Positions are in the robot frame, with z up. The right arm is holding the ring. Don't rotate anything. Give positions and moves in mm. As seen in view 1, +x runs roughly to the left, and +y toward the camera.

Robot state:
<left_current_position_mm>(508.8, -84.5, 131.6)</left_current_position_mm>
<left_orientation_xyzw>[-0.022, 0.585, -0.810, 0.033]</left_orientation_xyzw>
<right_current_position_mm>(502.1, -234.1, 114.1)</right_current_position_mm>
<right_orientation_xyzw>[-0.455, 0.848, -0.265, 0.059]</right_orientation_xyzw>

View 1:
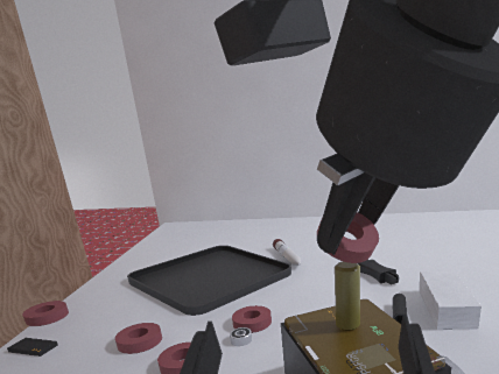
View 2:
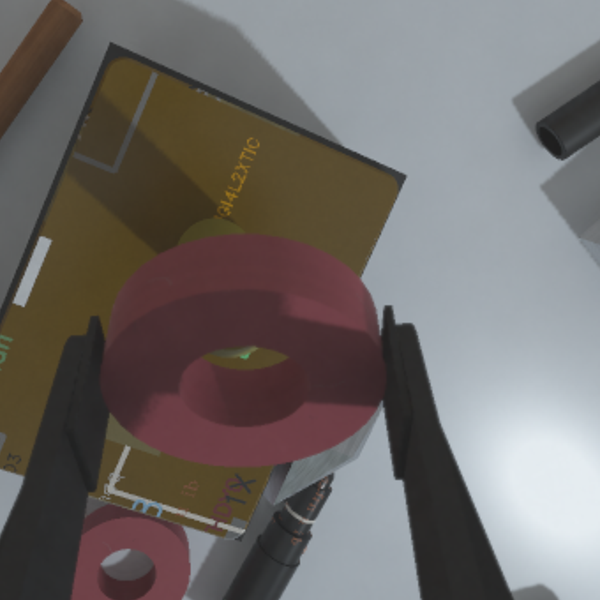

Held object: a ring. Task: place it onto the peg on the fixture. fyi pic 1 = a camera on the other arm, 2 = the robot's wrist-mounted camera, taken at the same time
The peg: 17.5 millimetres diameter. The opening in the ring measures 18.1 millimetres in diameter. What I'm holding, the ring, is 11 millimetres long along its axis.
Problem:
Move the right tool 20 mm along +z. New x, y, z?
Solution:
(502.1, -234.1, 134.1)
